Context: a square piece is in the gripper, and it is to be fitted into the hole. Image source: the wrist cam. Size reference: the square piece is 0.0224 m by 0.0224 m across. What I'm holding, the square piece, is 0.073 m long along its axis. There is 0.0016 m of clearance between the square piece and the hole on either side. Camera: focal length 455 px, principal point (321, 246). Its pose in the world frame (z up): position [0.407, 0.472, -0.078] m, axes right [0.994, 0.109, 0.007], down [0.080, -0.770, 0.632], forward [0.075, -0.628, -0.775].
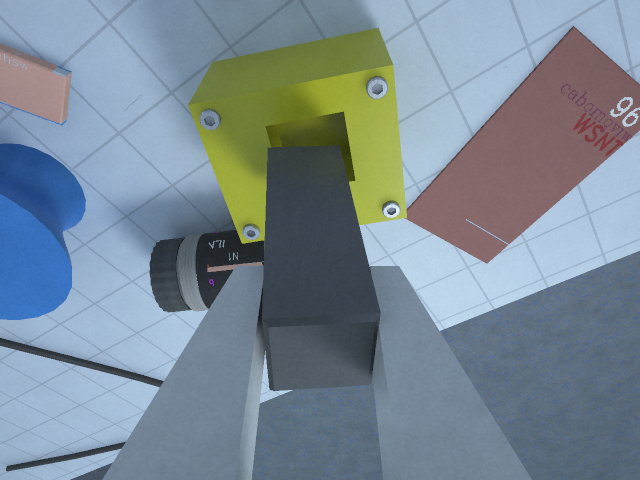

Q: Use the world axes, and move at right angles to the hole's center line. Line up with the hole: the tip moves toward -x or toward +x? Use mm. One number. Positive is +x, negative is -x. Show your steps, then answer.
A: Move to the right ≈ 2.4 mm, along [1.00, 0.06, 0.00]
Move away from the viewer ≈ -4.1 mm, along [0.06, -1.00, 0.00]
x: 2.4 × 1.0 + -4.1 × 0.06 = 2.2 mm
Answer: 2.2
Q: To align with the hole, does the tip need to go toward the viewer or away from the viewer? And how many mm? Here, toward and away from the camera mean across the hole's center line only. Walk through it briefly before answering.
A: Tip at (304, 176), hole at (312, 154)
Gap along the axis ≈ 7.4 mm
Pushed straight in, it lands at (304, 165)
Its miss has a component of 10.9 px away from the viewer
Scale that way ≈ 2.66 px/mm
Offset = 10.9 / 2.66 = 4.1 mm
Answer: Toward, 4.1 mm
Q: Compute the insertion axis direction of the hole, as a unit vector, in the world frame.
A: [0.00, 0.00, -1.00]
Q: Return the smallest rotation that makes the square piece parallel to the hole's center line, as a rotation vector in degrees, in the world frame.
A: [1, -4, 0]
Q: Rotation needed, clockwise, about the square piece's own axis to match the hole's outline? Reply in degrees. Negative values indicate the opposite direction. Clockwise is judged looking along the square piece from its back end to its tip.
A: -11
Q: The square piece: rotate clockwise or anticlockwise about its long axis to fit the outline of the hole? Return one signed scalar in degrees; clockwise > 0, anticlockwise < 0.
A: -11
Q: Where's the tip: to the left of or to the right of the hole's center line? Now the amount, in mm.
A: Left, 2.4 mm
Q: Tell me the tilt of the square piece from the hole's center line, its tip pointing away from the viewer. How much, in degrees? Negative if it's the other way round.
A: 1
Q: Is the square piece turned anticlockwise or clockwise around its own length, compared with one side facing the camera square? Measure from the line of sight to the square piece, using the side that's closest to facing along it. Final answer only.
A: Clockwise
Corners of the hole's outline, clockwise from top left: (265, 126), (343, 111), (355, 180), (284, 192)
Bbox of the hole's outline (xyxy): [265, 111, 355, 192]
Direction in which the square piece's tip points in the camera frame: [-0.08, -0.62, 0.78]
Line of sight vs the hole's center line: 28 degrees
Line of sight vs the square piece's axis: 30 degrees
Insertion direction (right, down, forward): [-0.01, -0.63, 0.77]
